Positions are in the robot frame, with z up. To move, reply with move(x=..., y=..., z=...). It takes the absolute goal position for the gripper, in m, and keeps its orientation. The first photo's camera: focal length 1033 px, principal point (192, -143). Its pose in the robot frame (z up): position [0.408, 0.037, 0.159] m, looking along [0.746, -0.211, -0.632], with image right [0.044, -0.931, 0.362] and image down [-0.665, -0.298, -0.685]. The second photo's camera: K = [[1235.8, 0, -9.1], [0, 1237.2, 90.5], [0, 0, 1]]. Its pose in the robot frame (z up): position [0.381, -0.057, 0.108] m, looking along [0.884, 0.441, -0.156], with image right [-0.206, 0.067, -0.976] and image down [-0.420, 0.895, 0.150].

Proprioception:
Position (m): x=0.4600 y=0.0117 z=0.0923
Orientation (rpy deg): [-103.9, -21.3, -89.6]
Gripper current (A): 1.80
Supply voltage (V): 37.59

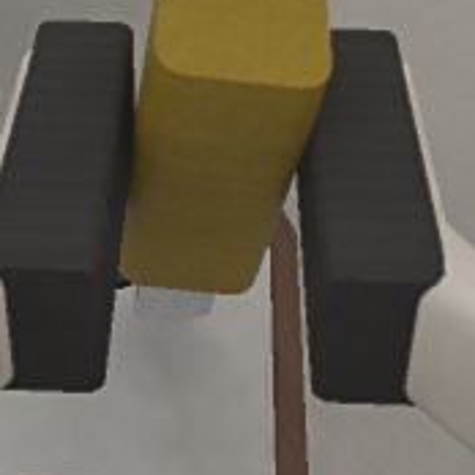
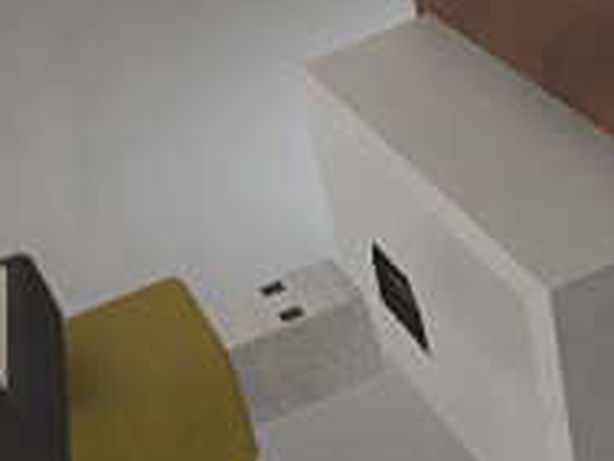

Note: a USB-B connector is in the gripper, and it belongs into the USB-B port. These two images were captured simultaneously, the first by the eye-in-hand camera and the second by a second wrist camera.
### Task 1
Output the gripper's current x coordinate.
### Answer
0.4600 m
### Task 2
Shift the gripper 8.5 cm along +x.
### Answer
move(x=0.5450, y=0.0117, z=0.0923)
